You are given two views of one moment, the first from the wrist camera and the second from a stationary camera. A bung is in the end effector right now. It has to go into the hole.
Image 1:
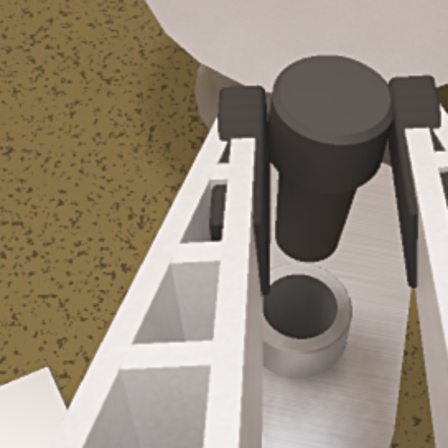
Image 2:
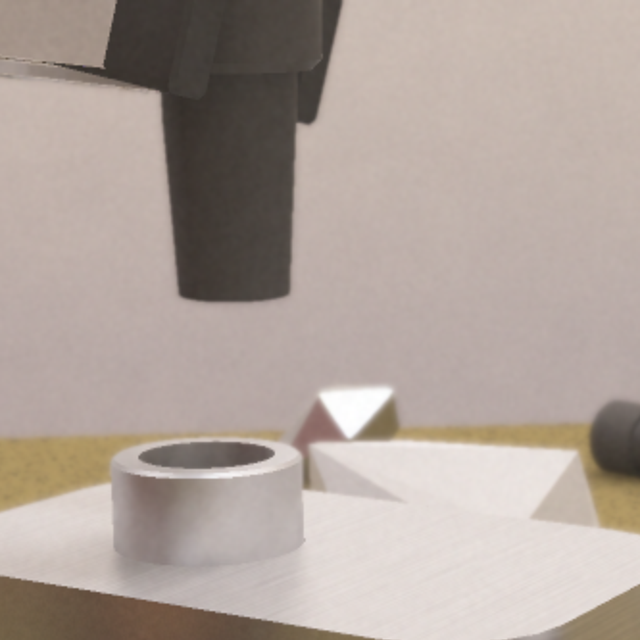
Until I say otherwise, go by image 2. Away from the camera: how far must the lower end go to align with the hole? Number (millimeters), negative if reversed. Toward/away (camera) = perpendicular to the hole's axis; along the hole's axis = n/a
2

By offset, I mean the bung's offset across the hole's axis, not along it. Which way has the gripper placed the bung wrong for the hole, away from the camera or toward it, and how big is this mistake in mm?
Toward the camera, 2 mm.

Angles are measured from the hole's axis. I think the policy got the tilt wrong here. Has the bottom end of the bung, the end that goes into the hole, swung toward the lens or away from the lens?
away

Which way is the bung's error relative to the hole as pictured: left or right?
Right

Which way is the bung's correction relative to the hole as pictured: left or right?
Left
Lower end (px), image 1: (306, 236)
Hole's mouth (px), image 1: (299, 305)
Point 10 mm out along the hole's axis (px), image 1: (304, 274)
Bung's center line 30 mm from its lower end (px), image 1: (331, 112)
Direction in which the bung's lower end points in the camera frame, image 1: [-0.10, 0.64, 0.76]
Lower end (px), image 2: (234, 293)
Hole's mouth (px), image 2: (206, 454)
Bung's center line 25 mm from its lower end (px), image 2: (227, 31)
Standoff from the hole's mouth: 16 mm
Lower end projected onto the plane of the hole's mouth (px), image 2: (239, 457)
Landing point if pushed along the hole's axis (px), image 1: (299, 289)
